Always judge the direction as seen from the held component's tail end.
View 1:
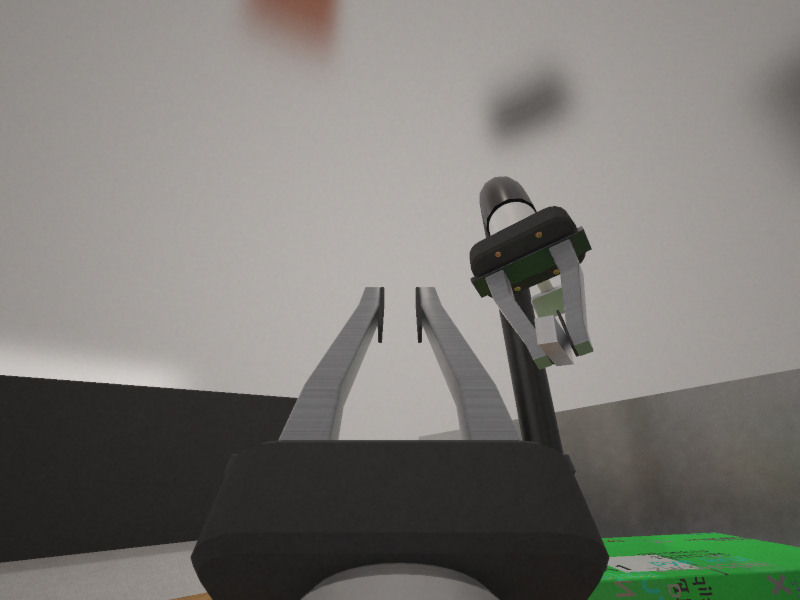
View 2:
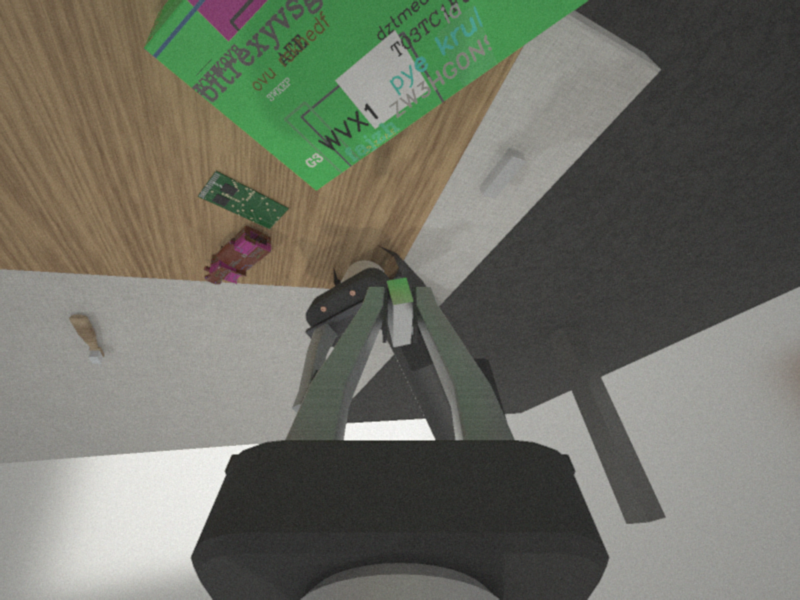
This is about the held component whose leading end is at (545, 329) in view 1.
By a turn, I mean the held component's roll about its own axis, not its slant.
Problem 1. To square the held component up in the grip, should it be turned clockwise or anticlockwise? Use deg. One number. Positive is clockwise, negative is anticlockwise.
13

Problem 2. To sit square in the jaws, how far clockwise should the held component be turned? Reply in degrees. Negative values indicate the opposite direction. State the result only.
13
